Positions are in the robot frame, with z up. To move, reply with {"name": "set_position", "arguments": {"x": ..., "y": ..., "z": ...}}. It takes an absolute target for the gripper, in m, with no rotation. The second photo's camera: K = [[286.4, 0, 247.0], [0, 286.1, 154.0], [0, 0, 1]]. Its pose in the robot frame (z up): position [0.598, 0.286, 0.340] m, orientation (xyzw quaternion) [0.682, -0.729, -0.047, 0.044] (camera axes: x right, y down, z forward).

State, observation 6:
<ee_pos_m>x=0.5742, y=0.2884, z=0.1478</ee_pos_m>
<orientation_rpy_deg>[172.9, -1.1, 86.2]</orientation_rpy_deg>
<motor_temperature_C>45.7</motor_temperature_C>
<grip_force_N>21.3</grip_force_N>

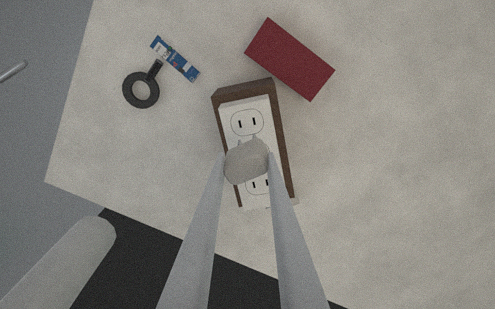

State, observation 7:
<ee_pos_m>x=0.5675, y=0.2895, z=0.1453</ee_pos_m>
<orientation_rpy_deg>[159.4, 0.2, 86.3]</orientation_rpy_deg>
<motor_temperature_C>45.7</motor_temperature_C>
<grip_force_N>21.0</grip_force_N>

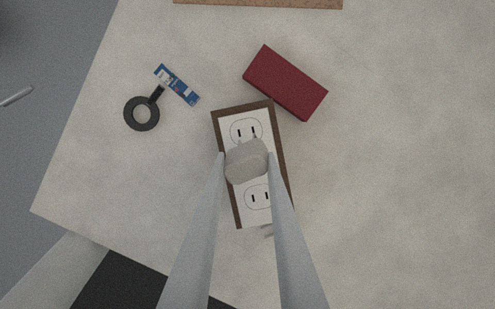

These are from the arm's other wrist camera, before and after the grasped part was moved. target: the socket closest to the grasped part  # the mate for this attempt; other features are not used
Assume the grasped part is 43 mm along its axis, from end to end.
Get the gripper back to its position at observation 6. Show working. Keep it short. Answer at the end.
Now at x=0.5675, y=0.2895, z=0.1453
Move by x=0.0067, y=-0.0011, z=0.0025
x: 0.5675 + 0.0067 = 0.5742
y: 0.2895 - 0.0011 = 0.2884
z: 0.1453 + 0.0025 = 0.1478
Answer: {"name": "set_position", "arguments": {"x": 0.5742, "y": 0.2884, "z": 0.1478}}
